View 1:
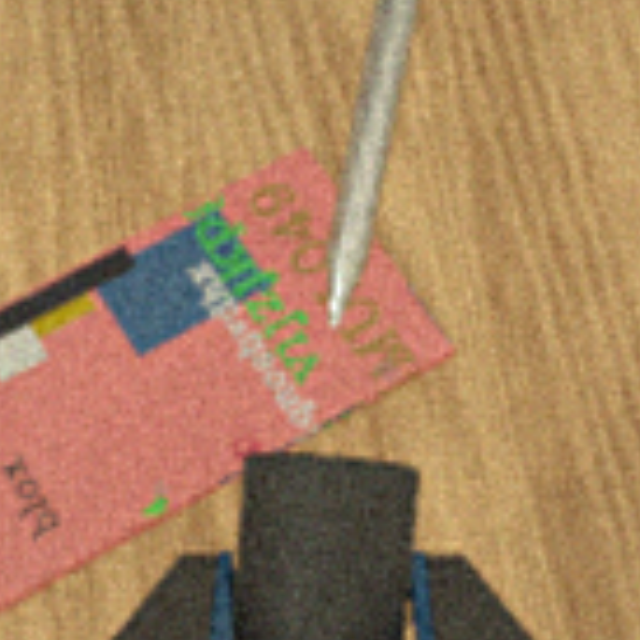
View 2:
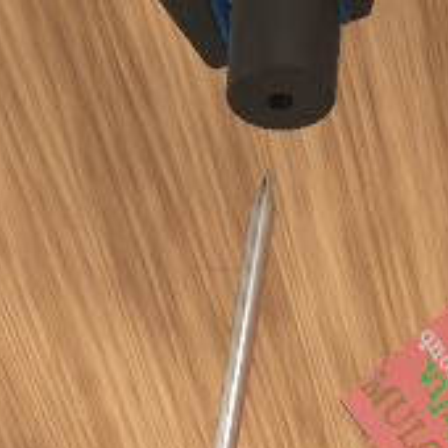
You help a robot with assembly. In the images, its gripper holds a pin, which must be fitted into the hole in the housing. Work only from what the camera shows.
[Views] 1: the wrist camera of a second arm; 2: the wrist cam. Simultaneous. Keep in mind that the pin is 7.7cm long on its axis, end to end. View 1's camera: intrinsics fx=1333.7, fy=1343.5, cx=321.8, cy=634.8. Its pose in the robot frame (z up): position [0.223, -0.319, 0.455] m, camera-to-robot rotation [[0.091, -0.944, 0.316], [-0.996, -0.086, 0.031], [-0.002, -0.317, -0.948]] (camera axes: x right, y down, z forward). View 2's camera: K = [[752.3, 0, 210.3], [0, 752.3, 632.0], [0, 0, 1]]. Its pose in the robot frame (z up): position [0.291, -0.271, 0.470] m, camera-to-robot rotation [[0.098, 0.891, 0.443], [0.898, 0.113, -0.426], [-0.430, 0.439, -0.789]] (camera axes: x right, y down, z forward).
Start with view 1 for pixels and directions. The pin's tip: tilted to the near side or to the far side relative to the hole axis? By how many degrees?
1° to the near side
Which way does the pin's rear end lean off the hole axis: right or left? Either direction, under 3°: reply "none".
Right
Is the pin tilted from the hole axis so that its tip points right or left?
Left
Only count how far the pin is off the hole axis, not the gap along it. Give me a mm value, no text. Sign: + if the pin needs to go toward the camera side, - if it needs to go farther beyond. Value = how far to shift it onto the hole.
-3.7
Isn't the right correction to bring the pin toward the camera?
No
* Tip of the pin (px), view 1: (333, 326)
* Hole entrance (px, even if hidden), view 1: (332, 460)
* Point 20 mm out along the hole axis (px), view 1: (352, 220)
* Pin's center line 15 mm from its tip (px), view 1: (369, 142)
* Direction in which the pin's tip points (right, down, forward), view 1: [-0.20, 0.98, 0.04]
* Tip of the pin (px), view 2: (269, 169)
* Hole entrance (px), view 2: (280, 101)
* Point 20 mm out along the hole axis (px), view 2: (268, 254)
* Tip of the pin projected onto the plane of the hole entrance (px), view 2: (275, 85)
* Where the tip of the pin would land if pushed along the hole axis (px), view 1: (322, 456)
